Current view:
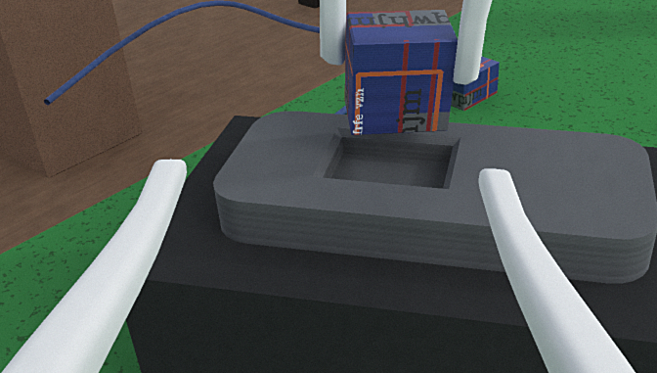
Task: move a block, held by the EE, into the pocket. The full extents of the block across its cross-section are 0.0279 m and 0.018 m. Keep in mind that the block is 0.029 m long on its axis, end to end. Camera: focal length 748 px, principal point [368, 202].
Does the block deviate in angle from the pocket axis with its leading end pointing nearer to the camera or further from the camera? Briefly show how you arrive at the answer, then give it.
If it were straight, the block would be seen about 62° from end-on
It's seen about 56° from end-on
Its top leans 62 - 56 = 6° nearer to the camera, so its leading end points further from the camera
Final answer: Further

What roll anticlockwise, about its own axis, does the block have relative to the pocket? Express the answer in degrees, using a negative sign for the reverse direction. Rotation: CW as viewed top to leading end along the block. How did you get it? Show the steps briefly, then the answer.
Across its leading end, its midline runs from [349, 118] to [439, 114]
Matched to the pocket, that would run from [350, 109] to [439, 123]
So it's rolled about 20° anticlockwise
Final answer: 20

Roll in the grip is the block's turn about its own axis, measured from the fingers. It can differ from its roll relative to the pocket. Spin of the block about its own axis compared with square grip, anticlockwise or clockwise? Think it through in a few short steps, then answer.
Across its leading end, its midline runs from [349, 118] to [439, 114]
Square in the fingers, that would run from [350, 109] to [439, 123]
So it's rolled about 21° anticlockwise
Final answer: Anticlockwise

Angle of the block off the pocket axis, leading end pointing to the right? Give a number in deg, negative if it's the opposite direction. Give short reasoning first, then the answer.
Leading end at [394, 116]
20 mm back along its center line: [398, 56]
If it were straight, that would be at [394, 52]
The difference has a component of 4.9 px to the right
At about 3.6 px/mm, that's 4.9 / 3.6 = 1.4 mm
Its top leans asin(1.4 / 20) = 4° that way, so its leading end points to the left
Final answer: -4

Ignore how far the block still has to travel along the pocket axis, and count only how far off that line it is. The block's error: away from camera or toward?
Away from the camera.

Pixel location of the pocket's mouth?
[389, 156]

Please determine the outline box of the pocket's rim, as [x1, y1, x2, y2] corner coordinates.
[320, 131, 453, 184]

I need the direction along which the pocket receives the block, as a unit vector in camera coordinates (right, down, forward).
[0.03, 0.82, 0.57]

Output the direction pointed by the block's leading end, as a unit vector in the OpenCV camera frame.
[-0.03, 0.76, 0.65]

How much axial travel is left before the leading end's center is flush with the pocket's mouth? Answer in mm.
8.8 mm

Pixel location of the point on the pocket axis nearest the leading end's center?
[388, 129]

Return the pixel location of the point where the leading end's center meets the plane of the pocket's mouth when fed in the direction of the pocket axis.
[395, 142]
